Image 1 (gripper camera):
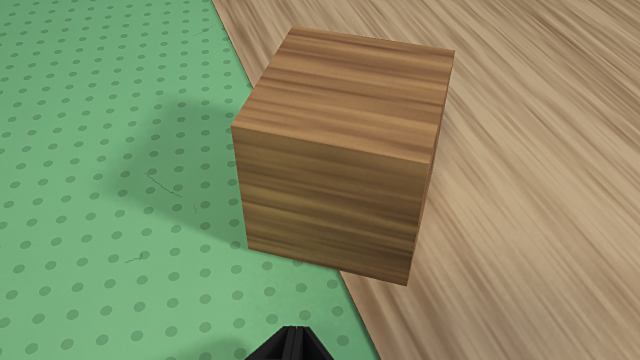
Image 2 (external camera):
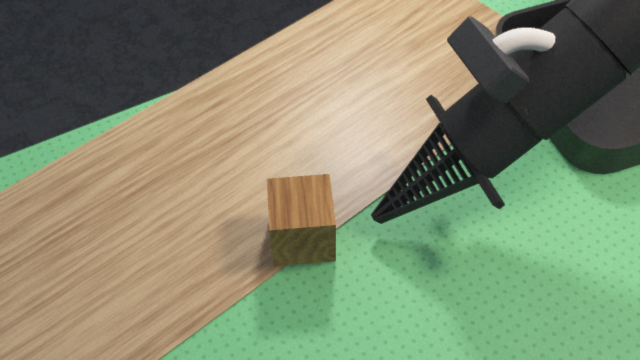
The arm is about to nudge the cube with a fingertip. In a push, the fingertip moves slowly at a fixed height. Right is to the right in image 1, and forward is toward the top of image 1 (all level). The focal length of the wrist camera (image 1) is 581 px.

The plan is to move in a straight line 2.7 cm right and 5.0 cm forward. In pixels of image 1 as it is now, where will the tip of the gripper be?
(392, 191)

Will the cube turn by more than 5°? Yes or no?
Yes

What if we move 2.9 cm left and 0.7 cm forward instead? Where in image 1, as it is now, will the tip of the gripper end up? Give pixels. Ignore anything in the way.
(175, 323)
